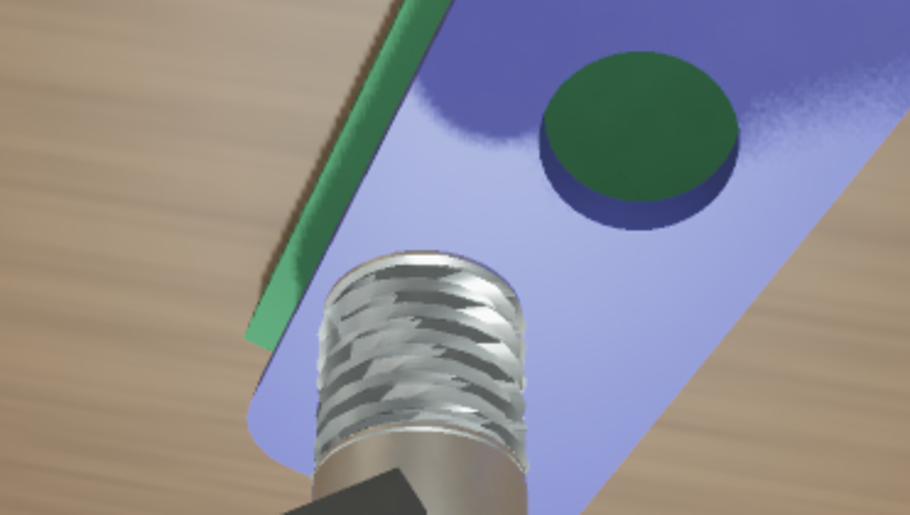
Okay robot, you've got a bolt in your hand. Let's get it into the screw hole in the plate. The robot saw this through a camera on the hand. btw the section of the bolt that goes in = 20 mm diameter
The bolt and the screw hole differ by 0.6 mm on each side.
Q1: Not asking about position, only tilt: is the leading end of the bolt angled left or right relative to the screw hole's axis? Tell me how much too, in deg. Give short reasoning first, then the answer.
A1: Leading end at x=422, y=313
10 mm back along its center line: x=421, y=397
If it were straight, that would be at x=404, y=377
The difference has a component of 18.8 px right
At about 10.75 px/mm, that's 18.8 / 10.75 = 1.7 mm
Its tail end leans asin(1.7 / 10) = 10° that way, so its leading end points left
Answer: left, 10°

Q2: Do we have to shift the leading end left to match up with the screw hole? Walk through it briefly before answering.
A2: Leading end at x=422, y=313, screw hole at x=637, y=145
Gap along the axis ≈ 28.2 mm
Pushed straight in, it lands at x=465, y=159
Its miss has a component of 166.2 px left
Scale that way ≈ 9.27 px/mm
Offset = 166.2 / 9.27 = 17.9 mm
Answer: no

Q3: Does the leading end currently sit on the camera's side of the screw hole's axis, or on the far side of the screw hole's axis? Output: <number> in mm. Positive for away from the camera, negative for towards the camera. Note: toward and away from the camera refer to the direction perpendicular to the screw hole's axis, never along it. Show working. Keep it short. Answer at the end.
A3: Leading end at x=422, y=313, screw hole at x=637, y=145
Gap along the axis ≈ 28.2 mm
Pushed straight in, it lands at x=465, y=159
Its miss has a component of 46.4 px away from the camera
Scale that way ≈ 8.28 px/mm
Offset = 46.4 / 8.28 = 5.6 mm
Answer: 5.6

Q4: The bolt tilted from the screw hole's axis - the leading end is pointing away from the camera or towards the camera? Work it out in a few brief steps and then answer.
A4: If it were straight, the bolt would be seen about 38° from end-on
It's seen about 51° from end-on
Its tail end leans 51 - 38 = 13° away from the camera, so its leading end points towards the camera
Answer: towards
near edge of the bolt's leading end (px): x=434, y=250
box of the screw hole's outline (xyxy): [539, 52, 739, 230]
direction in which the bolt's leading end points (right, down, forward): [0.02, -0.87, 0.49]
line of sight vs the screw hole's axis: 30°
